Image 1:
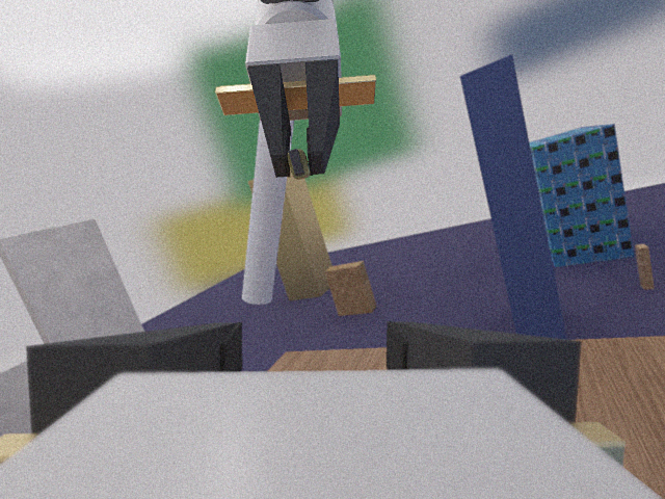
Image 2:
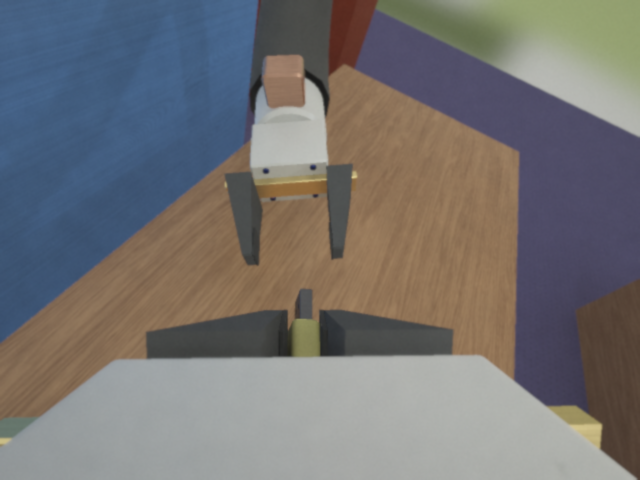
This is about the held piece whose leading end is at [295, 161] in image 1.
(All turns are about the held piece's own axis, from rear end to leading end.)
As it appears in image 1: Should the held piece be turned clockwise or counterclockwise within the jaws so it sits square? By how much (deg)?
11° clockwise
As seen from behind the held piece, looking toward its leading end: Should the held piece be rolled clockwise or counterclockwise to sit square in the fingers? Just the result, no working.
counterclockwise
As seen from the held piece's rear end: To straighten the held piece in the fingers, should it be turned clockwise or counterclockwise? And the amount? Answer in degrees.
11° counterclockwise
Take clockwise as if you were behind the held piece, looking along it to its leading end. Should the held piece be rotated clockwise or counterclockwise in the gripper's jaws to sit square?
counterclockwise
